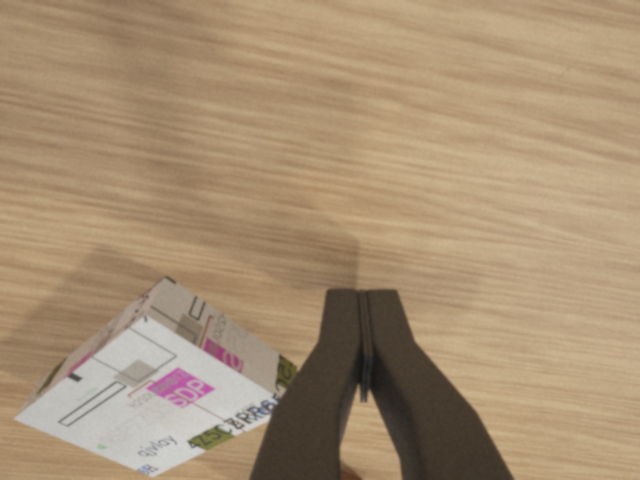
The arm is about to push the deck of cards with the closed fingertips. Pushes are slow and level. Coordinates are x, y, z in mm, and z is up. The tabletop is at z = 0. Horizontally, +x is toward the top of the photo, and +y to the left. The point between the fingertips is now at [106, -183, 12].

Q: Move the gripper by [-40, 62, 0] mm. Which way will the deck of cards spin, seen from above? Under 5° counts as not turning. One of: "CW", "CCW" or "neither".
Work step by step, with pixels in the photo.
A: The push goes from [360, 313] to [187, 385].
In the photo, it goes mostly left.
The center of mass is at [158, 392]. Projected to the push's height, it's at [155, 400].
The push's line passes through the center of mass.
Pushing left, through the center of mass, slides it with almost no turn.
Answer: neither

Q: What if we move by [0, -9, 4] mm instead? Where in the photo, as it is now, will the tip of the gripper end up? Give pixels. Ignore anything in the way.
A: [390, 322]

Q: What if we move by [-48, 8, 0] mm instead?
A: [331, 400]
